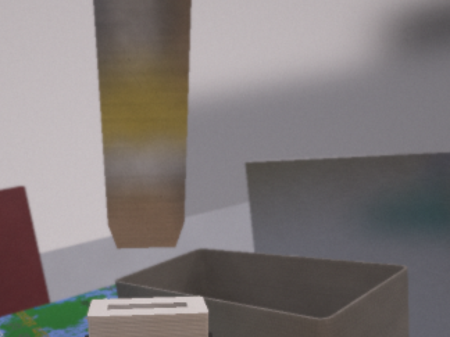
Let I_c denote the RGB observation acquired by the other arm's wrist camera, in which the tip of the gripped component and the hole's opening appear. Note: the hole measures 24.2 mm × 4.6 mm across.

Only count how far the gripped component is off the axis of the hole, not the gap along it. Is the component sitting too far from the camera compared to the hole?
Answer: No
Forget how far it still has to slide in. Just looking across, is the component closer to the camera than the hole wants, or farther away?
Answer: closer
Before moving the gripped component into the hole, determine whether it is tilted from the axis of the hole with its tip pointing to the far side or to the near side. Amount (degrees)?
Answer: 19 deg to the far side
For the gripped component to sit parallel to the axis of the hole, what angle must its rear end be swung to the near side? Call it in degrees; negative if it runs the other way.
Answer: -19
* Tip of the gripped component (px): (146, 247)
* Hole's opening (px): (147, 305)
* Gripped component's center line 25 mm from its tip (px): (145, 164)
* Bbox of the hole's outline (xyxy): [107, 302, 188, 309]
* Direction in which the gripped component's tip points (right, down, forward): [0.02, 0.83, 0.56]
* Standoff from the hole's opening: 19.0 mm
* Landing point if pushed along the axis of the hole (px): (148, 310)
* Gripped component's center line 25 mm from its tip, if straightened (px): (143, 157)
